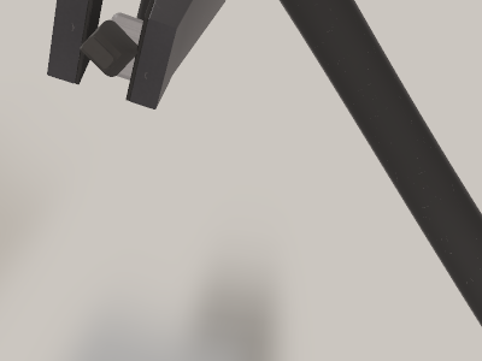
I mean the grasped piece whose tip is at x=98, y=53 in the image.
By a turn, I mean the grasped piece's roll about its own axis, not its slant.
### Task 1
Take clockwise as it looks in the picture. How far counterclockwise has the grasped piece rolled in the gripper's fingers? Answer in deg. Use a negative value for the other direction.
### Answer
-29
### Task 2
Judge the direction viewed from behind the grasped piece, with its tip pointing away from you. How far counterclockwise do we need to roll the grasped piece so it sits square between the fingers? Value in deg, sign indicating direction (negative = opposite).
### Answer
-29
